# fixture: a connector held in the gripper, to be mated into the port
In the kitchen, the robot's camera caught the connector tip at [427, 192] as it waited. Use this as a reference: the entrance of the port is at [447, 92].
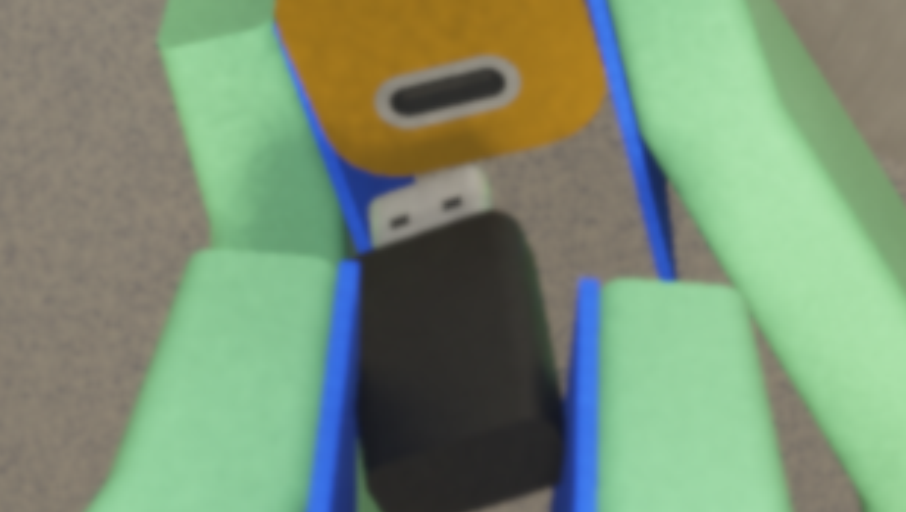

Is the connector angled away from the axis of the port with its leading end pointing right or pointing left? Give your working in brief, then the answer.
Leading end at [427, 192]
20 mm back along its center line: [460, 411]
If it were straight, that would be at [430, 418]
The difference has a component of 29.4 px right
At about 16.8 px/mm, that's 29.4 / 16.8 = 1.7 mm
Its tail end leans asin(1.7 / 20) = 5° that way, so its leading end points left
Answer: left

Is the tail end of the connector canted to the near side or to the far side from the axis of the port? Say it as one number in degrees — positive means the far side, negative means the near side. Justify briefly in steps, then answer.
Leading end at [427, 192]
20 mm back along its center line: [460, 411]
If it were straight, that would be at [430, 418]
The difference has a component of 5.6 px to the near side
At about 11.16 px/mm, that's 5.6 / 11.16 = 0.5 mm
Its tail end leans asin(0.5 / 20) = 1° that way, so its leading end points to the far side
Answer: -1

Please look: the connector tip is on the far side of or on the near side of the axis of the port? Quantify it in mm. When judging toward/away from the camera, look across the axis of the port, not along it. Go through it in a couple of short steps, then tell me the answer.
Leading end at [427, 192], port at [447, 92]
Gap along the axis ≈ 11.8 mm
Pushed straight in, it lands at [426, 79]
Its miss has a component of 12.6 px to the near side
Scale that way ≈ 11.26 px/mm
Offset = 12.6 / 11.26 = 1.1 mm
Answer: 1.1 mm to the near side

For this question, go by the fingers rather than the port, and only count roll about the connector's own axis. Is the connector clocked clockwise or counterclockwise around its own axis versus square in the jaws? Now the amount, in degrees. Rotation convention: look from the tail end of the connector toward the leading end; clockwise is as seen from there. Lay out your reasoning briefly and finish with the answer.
Across its leading end, its midline runs from [370, 212] to [485, 172]
Square in the fingers, that would run from [366, 194] to [489, 191]
So it's rolled about 23° counterclockwise
Answer: 23° counterclockwise
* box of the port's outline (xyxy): [389, 67, 506, 116]
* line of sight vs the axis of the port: 39°
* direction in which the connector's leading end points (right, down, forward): [-0.13, -0.74, 0.66]
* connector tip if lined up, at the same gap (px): [450, 205]
